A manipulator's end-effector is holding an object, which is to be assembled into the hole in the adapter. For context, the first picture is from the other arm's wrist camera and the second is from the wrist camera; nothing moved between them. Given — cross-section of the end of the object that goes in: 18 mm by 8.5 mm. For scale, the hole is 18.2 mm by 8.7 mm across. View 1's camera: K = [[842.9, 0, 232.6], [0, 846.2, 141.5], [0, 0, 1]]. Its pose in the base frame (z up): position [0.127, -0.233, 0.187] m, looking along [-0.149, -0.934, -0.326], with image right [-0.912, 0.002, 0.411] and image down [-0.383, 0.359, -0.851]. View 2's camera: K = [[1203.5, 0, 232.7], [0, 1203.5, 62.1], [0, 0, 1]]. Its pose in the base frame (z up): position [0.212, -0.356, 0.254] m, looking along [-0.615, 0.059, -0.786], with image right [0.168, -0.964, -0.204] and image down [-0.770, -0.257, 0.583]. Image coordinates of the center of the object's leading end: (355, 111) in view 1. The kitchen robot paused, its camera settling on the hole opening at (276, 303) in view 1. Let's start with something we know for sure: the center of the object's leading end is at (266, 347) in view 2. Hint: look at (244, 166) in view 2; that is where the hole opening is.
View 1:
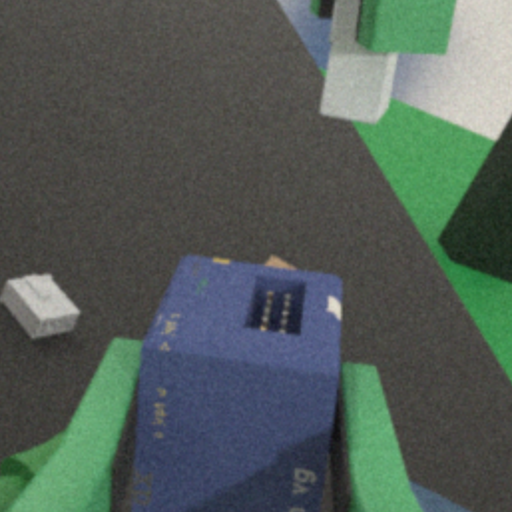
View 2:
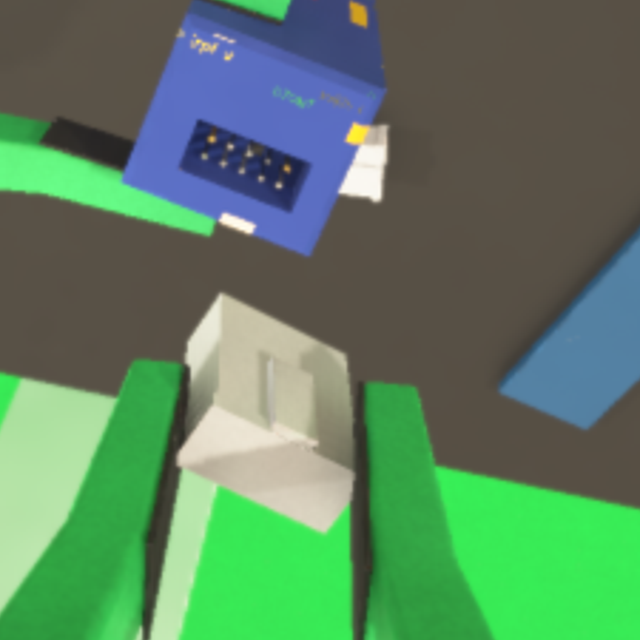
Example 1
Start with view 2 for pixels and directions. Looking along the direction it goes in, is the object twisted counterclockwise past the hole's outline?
No.
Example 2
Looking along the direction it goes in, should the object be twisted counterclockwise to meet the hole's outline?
Yes.
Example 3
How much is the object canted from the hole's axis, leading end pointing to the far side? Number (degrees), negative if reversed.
-4
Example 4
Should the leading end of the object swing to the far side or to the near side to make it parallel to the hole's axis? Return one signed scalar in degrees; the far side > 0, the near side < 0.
4
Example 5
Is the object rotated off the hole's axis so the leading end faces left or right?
left
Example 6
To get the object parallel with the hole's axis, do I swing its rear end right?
no
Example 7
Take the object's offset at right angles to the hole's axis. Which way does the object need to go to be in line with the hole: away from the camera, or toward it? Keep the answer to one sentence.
It needs to go toward the camera.
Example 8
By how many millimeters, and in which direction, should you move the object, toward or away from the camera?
10.7 mm toward the camera
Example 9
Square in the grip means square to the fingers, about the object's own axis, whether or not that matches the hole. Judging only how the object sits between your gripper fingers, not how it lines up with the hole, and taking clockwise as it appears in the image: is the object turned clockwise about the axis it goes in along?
Yes
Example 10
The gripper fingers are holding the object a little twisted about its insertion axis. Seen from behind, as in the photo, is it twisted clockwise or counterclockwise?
Clockwise
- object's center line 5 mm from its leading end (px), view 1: (361, 80)
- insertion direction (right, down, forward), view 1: [-0.08, 0.95, 0.30]
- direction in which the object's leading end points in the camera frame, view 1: [-0.14, 0.97, 0.22]
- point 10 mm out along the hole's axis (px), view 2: (239, 194)
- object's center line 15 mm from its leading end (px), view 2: (268, 425)
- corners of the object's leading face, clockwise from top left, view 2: (221, 291), (345, 352), (310, 400), (187, 341)
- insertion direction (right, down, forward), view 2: [0.08, -0.31, 0.95]
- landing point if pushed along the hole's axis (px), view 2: (277, 237)
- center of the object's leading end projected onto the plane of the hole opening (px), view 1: (332, 286)
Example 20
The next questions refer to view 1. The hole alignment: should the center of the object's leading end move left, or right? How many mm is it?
8.8 mm left
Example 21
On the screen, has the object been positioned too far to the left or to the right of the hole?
It has been positioned too far to the right.
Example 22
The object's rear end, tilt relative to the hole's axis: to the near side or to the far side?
far side
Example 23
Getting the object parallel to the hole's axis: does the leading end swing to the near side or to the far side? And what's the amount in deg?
5° to the far side
